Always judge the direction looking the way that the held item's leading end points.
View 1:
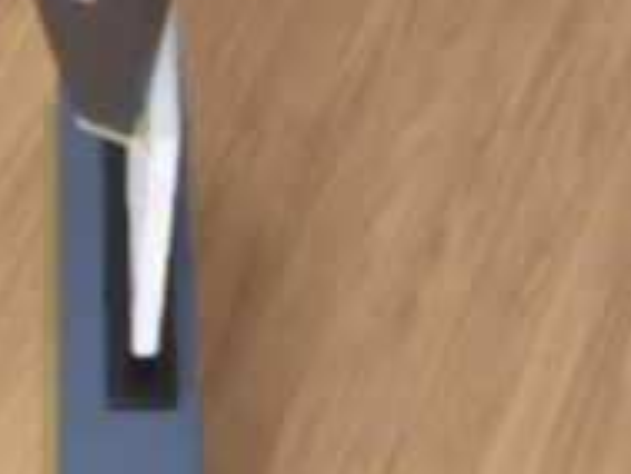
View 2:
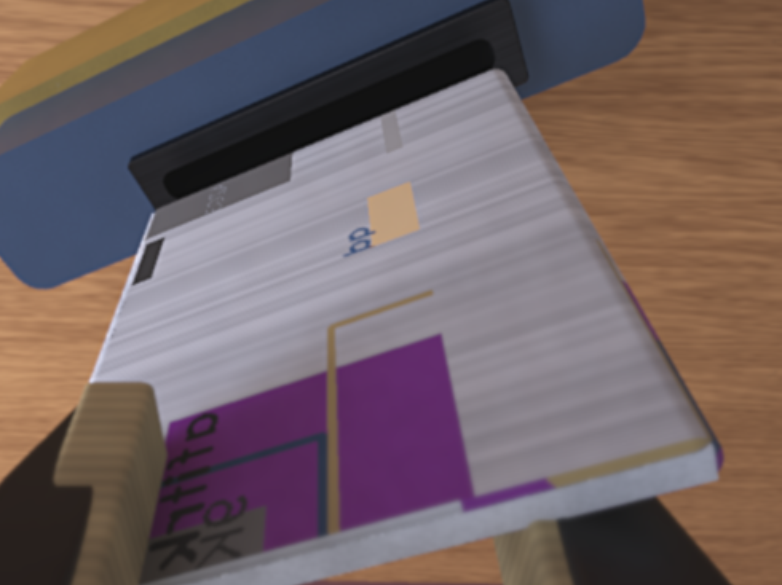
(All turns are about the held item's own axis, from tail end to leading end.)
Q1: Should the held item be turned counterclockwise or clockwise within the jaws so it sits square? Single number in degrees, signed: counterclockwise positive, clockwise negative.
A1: -24
